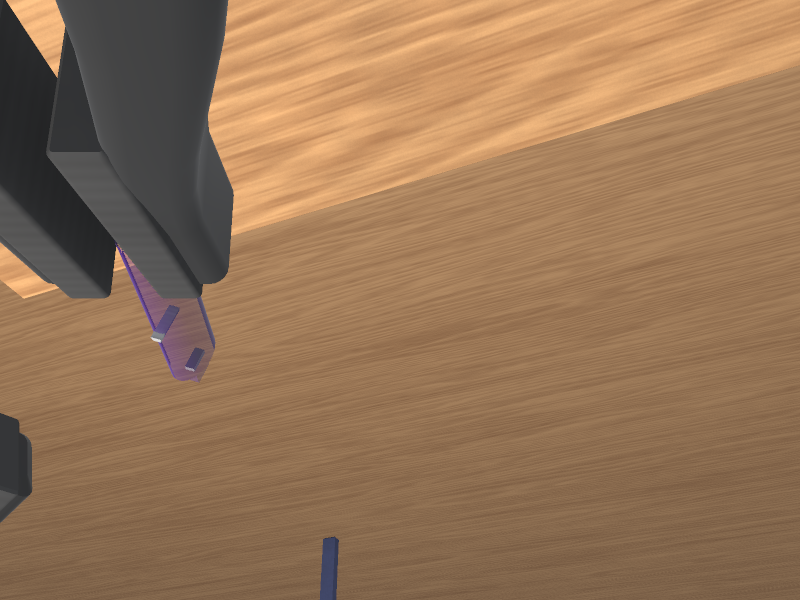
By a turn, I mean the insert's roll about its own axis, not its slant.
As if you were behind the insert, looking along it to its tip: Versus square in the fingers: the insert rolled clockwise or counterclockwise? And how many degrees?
clockwise, 18°

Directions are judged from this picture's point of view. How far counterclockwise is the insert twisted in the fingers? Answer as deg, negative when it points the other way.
-18

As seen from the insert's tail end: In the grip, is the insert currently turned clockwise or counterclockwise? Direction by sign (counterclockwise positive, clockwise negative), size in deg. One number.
-18
